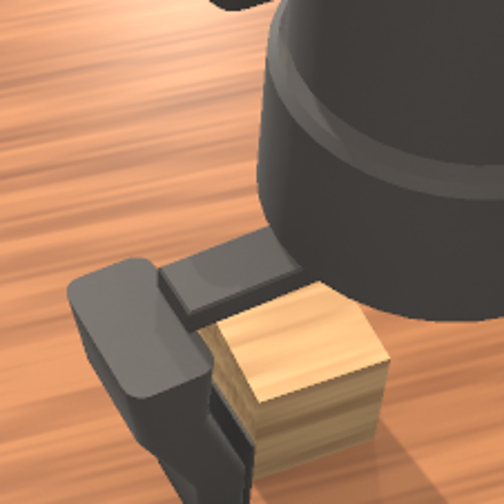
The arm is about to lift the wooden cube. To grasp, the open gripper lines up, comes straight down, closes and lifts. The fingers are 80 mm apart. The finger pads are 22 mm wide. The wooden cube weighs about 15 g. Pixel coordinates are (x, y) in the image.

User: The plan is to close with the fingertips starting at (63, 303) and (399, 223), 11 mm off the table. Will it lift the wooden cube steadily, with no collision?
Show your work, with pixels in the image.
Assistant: Way in: clear.
Between the pads: nothing. They close 7 mm to the side of it.
Answer: No.
